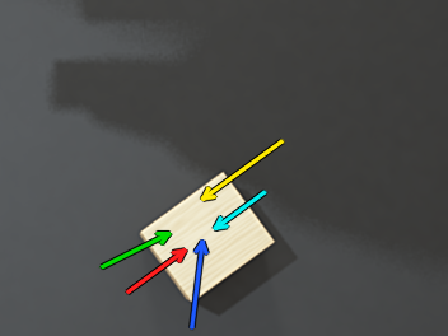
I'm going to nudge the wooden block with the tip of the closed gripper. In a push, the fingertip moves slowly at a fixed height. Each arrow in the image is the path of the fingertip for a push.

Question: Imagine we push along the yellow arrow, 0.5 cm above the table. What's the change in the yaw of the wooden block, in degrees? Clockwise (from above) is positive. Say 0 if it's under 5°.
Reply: -20
